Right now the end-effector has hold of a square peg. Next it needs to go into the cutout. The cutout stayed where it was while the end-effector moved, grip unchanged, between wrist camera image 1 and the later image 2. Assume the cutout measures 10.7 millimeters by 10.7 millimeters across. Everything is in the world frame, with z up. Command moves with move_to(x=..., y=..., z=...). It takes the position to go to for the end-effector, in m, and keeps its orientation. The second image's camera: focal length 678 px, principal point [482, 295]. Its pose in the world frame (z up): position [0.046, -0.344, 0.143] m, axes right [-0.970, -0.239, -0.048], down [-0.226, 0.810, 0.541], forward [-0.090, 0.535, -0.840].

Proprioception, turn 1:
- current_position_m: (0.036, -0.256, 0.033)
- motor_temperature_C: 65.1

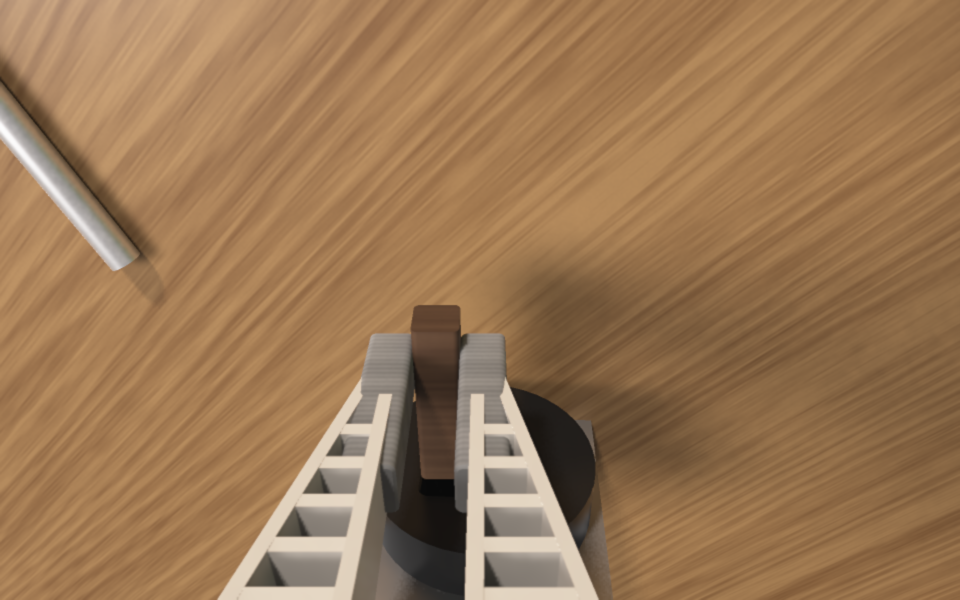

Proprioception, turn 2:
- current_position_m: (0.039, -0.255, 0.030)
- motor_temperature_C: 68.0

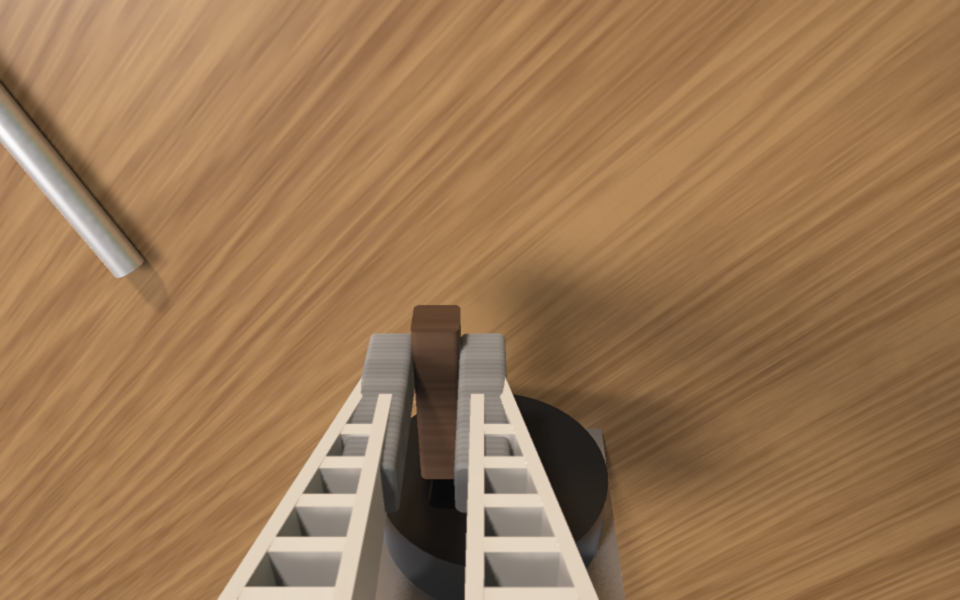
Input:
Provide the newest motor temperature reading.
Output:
68.0 C
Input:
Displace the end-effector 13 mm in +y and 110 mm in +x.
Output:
move_to(x=0.149, y=-0.242, z=0.030)
